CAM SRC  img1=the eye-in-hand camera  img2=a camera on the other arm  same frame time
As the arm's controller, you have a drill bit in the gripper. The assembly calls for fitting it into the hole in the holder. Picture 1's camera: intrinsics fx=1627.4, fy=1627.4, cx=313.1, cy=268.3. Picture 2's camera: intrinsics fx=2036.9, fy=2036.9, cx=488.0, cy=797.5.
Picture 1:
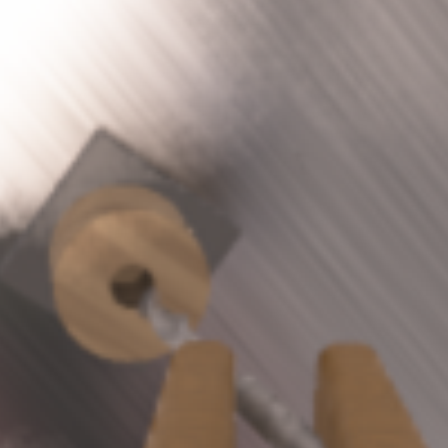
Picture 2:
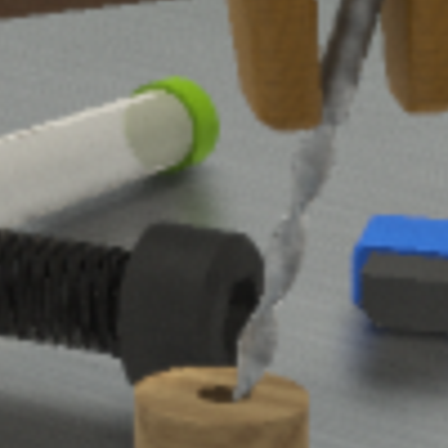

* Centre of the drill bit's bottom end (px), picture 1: (147, 301)
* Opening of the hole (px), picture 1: (132, 286)
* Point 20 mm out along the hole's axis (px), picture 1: (146, 327)
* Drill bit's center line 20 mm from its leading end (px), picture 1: (205, 357)
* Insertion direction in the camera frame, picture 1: [-0.19, -0.22, 0.96]
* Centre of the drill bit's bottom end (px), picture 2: (241, 396)
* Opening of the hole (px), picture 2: (222, 394)
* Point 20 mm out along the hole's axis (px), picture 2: (224, 211)
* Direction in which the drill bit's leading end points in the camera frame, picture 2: [-0.33, 0.81, 0.49]
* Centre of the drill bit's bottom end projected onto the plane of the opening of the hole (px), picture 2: (241, 399)
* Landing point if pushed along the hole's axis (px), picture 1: (147, 300)
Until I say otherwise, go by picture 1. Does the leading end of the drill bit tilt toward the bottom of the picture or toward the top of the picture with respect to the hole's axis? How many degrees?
Up, 6°
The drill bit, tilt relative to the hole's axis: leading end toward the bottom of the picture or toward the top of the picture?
Up
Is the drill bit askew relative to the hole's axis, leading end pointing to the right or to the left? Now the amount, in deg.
Left, 14°
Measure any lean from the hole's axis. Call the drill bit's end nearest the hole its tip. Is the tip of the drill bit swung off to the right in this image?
No.
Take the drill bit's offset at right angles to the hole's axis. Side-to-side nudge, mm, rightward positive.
-1.8 mm
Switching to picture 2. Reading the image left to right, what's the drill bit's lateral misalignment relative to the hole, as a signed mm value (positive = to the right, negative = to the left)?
+2.1 mm
